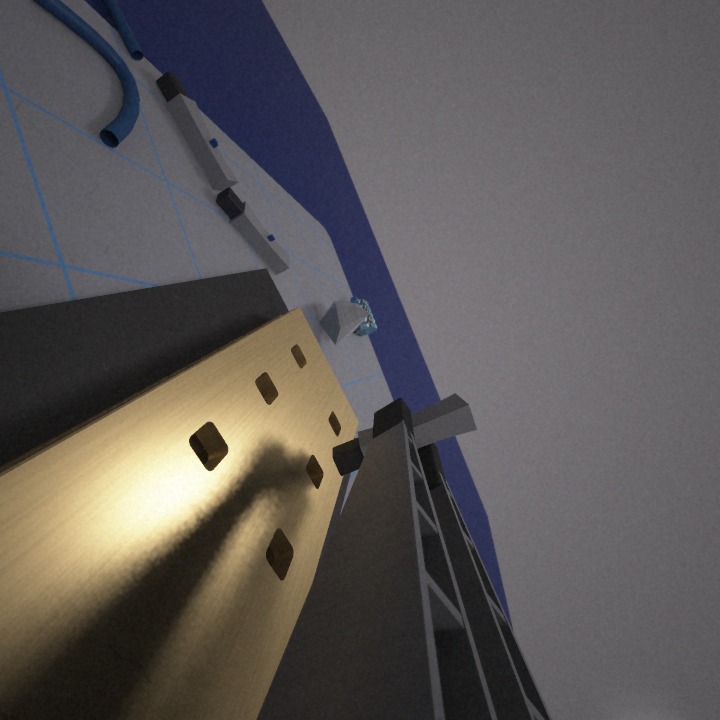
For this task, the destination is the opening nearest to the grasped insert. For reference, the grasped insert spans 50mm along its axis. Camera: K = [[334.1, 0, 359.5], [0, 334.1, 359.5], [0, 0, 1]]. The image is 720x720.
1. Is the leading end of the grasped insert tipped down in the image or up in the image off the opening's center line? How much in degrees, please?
down, 4 deg

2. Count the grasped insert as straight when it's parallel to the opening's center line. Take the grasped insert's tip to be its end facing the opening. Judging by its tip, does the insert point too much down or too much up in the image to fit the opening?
down

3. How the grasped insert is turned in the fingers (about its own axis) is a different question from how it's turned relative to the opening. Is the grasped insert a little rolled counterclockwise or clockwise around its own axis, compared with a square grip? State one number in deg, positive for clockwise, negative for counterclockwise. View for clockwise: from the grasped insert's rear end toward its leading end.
-1

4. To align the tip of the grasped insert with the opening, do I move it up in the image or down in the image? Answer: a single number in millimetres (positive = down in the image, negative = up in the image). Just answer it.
0.9

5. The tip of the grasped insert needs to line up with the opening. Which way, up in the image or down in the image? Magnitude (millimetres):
down, 0.9 mm

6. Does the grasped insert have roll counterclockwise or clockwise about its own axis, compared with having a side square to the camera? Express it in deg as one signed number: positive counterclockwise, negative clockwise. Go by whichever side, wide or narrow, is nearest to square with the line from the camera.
27

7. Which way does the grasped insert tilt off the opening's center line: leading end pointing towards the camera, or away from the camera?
towards

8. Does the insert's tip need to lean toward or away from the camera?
It needs to lean away from the camera.

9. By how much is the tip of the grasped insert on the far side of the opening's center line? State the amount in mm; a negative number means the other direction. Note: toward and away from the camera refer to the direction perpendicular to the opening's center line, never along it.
4.1
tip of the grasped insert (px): (336, 461)
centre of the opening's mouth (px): (315, 471)
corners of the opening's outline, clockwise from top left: (312, 452), (324, 473), (317, 491), (304, 469)
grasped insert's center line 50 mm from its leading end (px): (465, 410)
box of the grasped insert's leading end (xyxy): [332, 447, 341, 476]
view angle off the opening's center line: 62 deg
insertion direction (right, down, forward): [-0.89, 0.36, 0.26]
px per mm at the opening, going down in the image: 2.9
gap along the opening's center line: 7.2 mm
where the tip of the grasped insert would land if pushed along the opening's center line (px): (319, 467)
